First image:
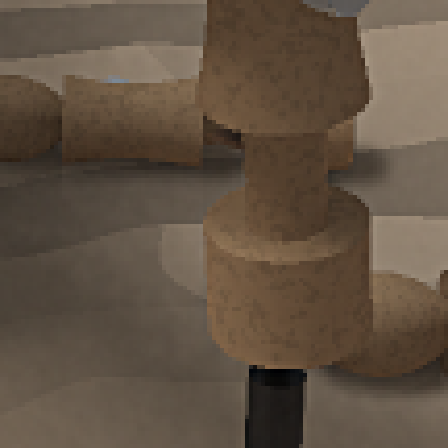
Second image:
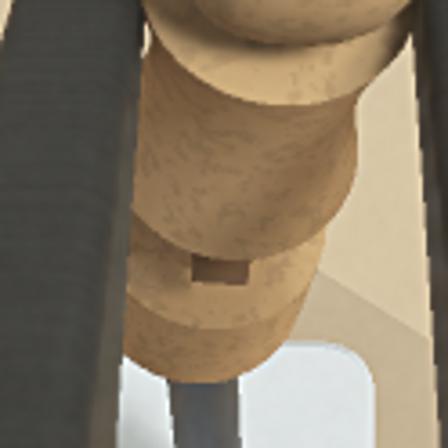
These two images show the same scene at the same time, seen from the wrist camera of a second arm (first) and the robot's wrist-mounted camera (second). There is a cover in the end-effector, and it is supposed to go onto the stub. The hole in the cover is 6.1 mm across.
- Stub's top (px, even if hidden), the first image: (277, 362)
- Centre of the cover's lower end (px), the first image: (290, 327)
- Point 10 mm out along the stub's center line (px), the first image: (283, 274)
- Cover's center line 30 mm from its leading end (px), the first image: (281, 60)
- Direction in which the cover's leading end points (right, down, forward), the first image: [0.12, 0.86, 0.49]
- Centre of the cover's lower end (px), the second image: (195, 280)
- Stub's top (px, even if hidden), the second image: (197, 316)
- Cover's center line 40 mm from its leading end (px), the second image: (258, 54)
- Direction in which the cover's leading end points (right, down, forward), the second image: [-0.12, 0.47, 0.88]
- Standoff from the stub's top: 4 mm
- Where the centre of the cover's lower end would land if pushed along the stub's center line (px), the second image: (197, 301)
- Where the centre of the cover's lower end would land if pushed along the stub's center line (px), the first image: (288, 365)

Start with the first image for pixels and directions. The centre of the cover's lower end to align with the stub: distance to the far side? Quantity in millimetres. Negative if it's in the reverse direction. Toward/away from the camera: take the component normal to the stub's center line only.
1

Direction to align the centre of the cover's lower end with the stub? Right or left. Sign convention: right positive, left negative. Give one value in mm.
-1

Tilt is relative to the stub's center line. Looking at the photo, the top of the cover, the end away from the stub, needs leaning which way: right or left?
right

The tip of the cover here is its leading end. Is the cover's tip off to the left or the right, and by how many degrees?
The right, 5°

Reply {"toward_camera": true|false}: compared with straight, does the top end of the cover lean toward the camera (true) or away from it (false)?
{"toward_camera": true}

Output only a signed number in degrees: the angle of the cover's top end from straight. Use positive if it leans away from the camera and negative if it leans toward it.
-6

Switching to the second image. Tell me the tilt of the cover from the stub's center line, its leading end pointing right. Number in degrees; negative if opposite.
-7

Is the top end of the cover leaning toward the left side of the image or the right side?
Right side

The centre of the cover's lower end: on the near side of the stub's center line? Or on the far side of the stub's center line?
Far side

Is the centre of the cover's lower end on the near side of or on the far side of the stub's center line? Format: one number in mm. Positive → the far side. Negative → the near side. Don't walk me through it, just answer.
1
